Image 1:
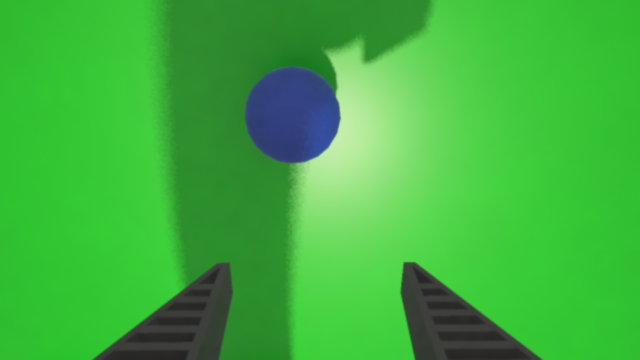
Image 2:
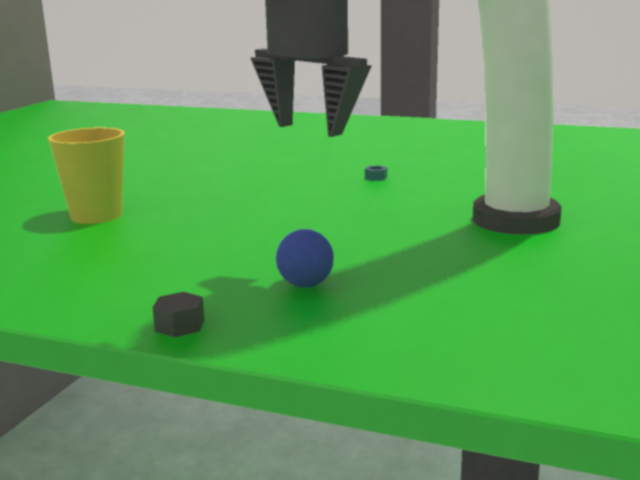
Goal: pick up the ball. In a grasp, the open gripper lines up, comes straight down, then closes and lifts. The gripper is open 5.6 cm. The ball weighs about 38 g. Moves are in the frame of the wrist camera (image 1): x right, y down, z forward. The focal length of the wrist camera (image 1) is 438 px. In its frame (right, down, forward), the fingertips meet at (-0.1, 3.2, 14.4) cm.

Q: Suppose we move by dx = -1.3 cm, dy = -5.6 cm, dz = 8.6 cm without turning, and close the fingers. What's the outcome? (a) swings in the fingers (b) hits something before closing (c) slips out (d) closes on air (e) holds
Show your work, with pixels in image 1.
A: Open fingertips: (238, 133) and (345, 133)
Their height above the table: 2.7 cm
Way in: clear.
The fingers overlap it by 2.2 cm from their tips.
Width at the pads: 4.8 cm
Once gripped, the pads press on it about 15° from head-on.
Weight: about 38 g
Center of mass: (292, 115), 0.9 cm horizontally from the middle of where it's gripped
The pads can hold that.
Answer: e

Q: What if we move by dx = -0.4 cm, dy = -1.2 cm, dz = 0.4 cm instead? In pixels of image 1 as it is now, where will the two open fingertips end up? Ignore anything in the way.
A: (222, 241) and (388, 240)

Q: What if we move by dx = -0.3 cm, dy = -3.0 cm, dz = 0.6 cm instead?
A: (226, 187) and (389, 187)

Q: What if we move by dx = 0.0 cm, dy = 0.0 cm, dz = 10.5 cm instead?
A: (268, 236) and (367, 236)
